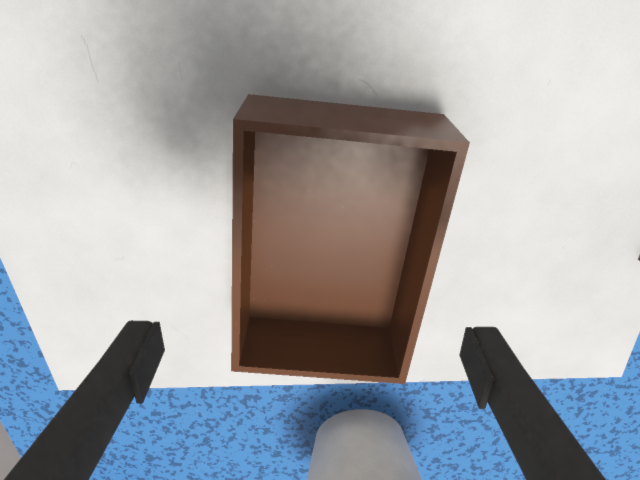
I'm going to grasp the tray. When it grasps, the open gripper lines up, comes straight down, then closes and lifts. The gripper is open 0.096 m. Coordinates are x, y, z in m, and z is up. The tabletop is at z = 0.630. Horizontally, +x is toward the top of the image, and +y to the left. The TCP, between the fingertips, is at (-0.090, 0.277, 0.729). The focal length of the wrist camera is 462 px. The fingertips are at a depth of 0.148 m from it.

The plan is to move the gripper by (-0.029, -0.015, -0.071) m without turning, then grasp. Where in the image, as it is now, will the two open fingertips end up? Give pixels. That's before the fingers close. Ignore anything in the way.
(247, 282) and (444, 286)

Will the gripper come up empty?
Yes.
